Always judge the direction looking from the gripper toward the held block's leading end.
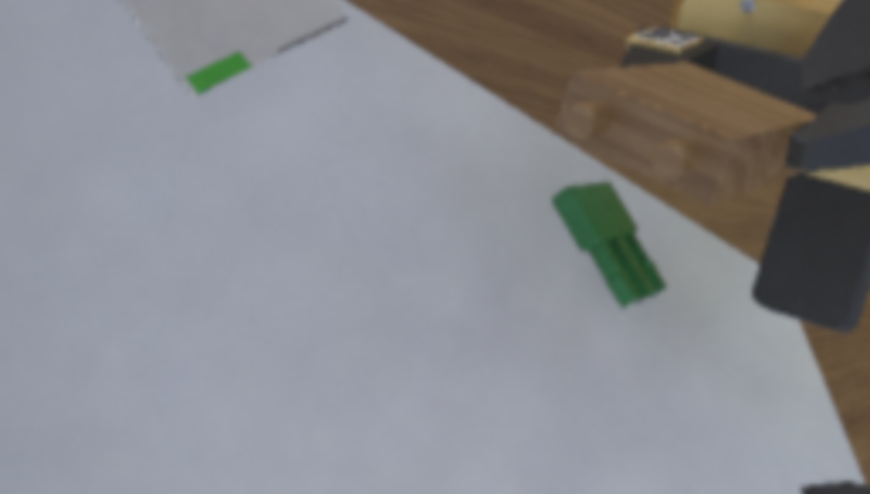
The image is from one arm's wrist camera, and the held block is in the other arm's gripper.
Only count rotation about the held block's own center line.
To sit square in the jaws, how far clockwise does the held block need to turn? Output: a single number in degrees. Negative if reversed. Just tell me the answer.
8
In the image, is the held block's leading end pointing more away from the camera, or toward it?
toward
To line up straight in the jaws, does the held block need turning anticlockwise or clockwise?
clockwise
